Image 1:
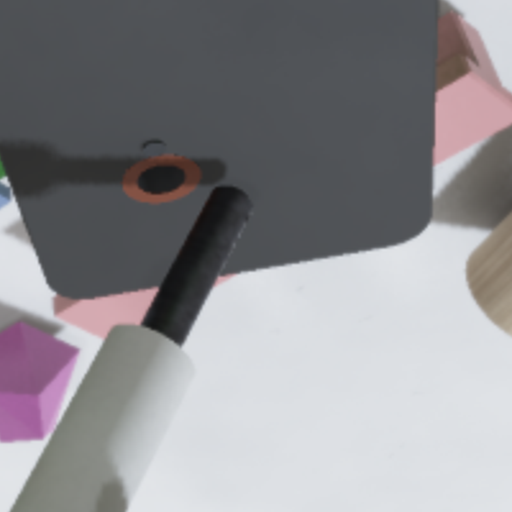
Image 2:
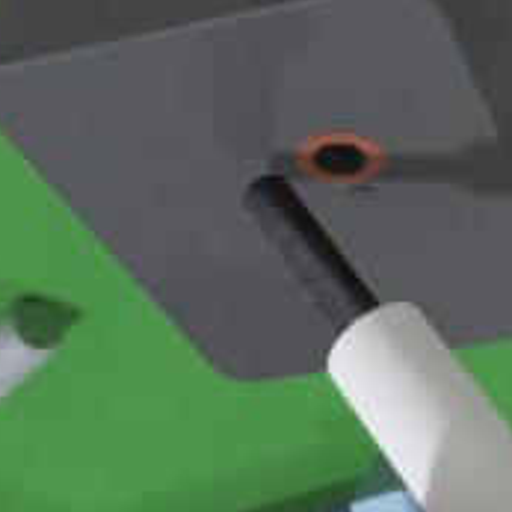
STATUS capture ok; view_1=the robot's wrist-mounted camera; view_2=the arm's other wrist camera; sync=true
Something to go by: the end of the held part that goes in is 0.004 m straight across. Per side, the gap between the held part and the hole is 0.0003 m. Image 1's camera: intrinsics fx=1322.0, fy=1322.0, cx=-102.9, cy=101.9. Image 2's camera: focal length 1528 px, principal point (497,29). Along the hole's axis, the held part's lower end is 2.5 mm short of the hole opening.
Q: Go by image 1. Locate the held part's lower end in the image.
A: (234,196)
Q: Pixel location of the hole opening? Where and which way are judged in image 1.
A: (161,179)
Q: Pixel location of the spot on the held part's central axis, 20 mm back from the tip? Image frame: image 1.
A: (141,372)
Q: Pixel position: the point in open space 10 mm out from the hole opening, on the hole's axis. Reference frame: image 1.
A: (179,269)
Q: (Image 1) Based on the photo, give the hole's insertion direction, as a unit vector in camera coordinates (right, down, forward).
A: [-0.03, -0.76, 0.65]
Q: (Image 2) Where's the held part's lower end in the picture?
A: (261,188)
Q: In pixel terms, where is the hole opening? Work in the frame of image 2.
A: (339,158)
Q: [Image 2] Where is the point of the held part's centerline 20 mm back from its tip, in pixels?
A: (389,362)
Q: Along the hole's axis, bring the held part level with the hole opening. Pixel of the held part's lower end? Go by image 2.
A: (264,164)
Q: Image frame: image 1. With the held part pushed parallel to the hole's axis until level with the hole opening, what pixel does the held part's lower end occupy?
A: (229,174)
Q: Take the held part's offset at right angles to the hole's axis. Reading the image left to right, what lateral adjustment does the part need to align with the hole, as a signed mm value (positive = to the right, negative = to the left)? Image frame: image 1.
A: -6.1 mm
